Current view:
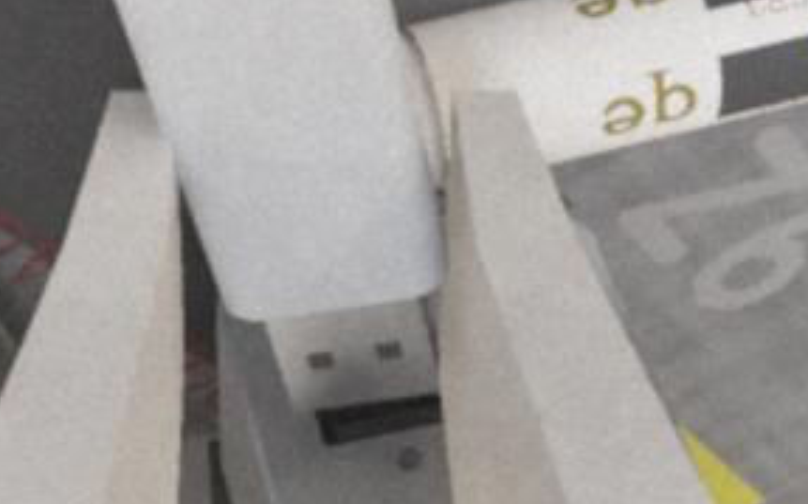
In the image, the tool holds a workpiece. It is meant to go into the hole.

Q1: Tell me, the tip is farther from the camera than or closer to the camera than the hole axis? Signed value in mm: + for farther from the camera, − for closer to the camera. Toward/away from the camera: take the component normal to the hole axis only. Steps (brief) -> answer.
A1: Tip at [368, 382], hole at [390, 407]
Gap along the axis ≈ 4.7 mm
Pushed straight in, it lands at [366, 414]
Its miss has a component of 9.4 px closer to the camera
Scale that way ≈ 10.5 px/mm
Offset = 9.4 / 10.5 = 0.9 mm
=> -0.9

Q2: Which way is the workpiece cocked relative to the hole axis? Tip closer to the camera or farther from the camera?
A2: Closer

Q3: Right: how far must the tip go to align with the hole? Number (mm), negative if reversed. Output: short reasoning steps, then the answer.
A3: Tip at [368, 382], hole at [390, 407]
Gap along the axis ≈ 4.7 mm
Pushed straight in, it lands at [366, 414]
Its miss has a component of 23.7 px left
Scale that way ≈ 12.45 px/mm
Offset = 23.7 / 12.45 = 1.9 mm
=> +1.9

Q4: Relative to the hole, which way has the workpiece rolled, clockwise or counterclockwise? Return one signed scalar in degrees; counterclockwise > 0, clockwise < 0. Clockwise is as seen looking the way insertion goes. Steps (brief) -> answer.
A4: Across its tip, its midline runs from [294, 393] to [444, 371]
Matched to the hole, that would run from [296, 407] to [441, 358]
So it's rolled about 14° clockwise
=> -14

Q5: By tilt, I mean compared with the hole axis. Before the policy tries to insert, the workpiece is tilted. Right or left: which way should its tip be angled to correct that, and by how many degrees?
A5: Left, 14 degrees

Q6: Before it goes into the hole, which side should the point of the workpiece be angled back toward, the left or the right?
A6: It should be angled back toward the left.

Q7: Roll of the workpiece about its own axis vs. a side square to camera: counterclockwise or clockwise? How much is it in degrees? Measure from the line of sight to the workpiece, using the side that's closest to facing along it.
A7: 11 degrees clockwise
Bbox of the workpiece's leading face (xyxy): [294, 350, 445, 415]
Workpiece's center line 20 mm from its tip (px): [314, 200]
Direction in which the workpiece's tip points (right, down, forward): [0.24, 0.68, 0.70]
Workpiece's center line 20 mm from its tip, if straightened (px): [380, 228]
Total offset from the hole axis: 2.1 mm
